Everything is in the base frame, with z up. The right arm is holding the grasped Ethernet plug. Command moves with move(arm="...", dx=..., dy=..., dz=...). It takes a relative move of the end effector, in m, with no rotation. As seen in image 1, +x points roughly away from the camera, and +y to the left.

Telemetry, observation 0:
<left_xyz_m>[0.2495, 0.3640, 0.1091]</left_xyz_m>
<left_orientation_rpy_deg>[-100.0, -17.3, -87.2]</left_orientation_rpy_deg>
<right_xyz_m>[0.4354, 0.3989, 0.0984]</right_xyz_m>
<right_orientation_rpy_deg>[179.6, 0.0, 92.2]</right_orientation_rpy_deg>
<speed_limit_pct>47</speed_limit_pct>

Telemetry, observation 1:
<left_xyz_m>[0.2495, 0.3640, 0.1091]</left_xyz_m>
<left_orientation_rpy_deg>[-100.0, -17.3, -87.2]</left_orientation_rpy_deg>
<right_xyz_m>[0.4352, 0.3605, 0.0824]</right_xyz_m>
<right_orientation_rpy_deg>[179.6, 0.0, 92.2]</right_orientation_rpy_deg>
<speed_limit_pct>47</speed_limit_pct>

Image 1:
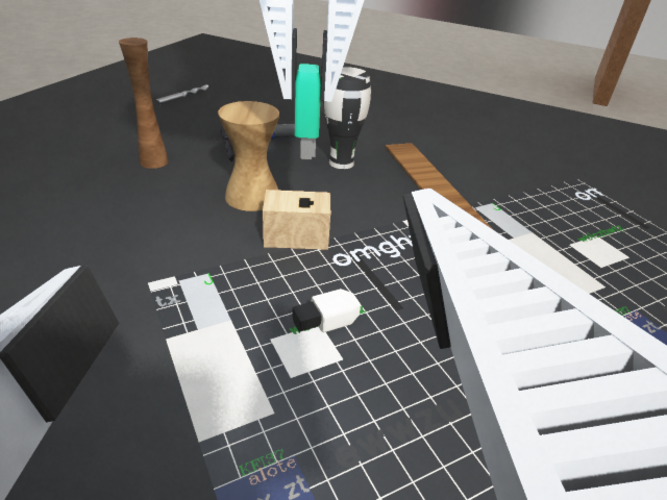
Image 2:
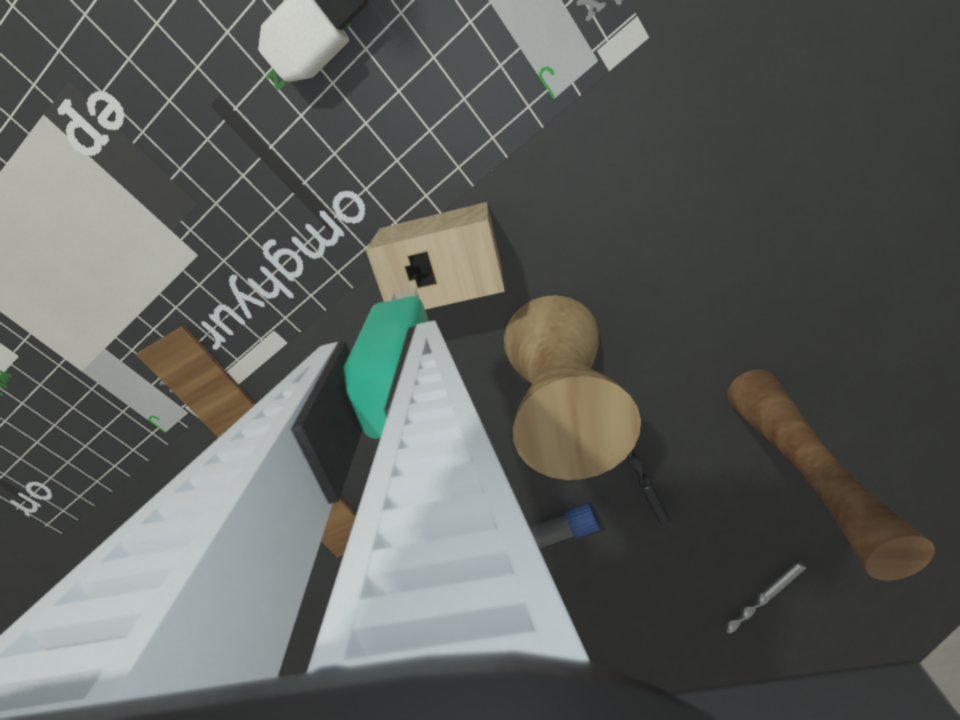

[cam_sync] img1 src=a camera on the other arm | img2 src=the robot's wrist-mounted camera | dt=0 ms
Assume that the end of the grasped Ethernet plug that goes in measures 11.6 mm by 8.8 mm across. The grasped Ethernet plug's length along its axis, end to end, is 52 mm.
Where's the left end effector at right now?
[0.2495, 0.3640, 0.1091]
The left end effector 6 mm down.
move(arm="left", dx=0.0000, dy=0.0000, dz=-0.0060)
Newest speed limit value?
47%
